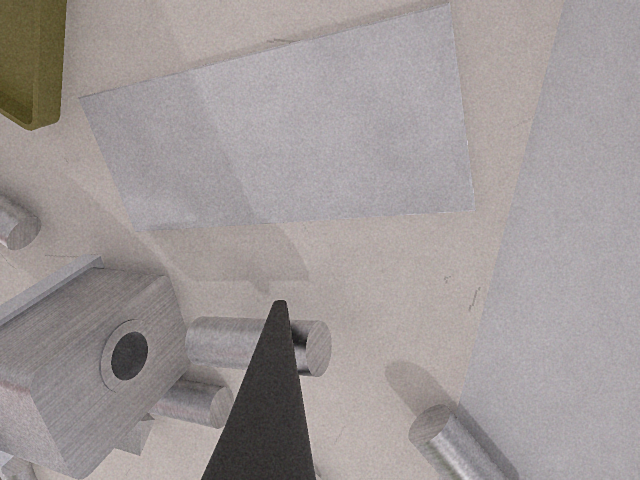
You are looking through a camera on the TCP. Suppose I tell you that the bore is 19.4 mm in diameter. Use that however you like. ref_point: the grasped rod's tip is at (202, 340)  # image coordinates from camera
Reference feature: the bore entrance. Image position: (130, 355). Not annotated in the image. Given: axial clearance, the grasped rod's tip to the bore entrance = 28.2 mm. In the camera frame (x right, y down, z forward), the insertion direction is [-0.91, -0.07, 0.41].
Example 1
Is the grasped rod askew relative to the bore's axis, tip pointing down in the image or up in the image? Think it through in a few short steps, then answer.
Tip at (202, 340)
50 mm back along its center line: (313, 348)
If it were straight, that would be at (317, 362)
The difference has a component of 12.4 px up in the image
At about 2.92 px/mm, that's 12.4 / 2.92 = 4.2 mm
Its rear end leans asin(4.2 / 50) = 5° that way, so its tip points down in the image
So: down

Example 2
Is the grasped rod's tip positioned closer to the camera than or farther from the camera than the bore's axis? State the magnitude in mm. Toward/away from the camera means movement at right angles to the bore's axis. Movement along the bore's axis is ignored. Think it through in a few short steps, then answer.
Tip at (202, 340), bore at (130, 355)
Gap along the axis ≈ 28.2 mm
Pushed straight in, it lands at (147, 330)
Its miss has a component of 9.3 px farther from the camera
Scale that way ≈ 1.72 px/mm
Offset = 9.3 / 1.72 = 5.4 mm
So: farther, 5.4 mm

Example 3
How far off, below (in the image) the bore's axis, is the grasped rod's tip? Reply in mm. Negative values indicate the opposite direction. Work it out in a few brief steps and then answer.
Tip at (202, 340), bore at (130, 355)
Gap along the axis ≈ 28.2 mm
Pushed straight in, it lands at (147, 330)
Its miss has a component of 28.6 px up in the image
Scale that way ≈ 2.53 px/mm
Offset = 28.6 / 2.53 = 11.3 mm
So: -11.3

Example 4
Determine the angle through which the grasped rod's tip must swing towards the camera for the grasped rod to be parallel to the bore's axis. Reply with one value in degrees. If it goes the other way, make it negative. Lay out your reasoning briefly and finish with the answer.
Tip at (202, 340)
50 mm back along its center line: (313, 348)
If it were straight, that would be at (317, 362)
The difference has a component of 5.0 px closer to the camera
At about 1.14 px/mm, that's 5.0 / 1.14 = 4.4 mm
Its rear end leans asin(4.4 / 50) = 5° that way, so its tip points farther from the camera
So: +5
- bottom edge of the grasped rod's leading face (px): (197, 365)
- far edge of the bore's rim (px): (146, 358)
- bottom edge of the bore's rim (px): (123, 380)
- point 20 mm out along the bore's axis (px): (169, 364)
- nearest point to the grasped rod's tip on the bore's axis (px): (186, 368)
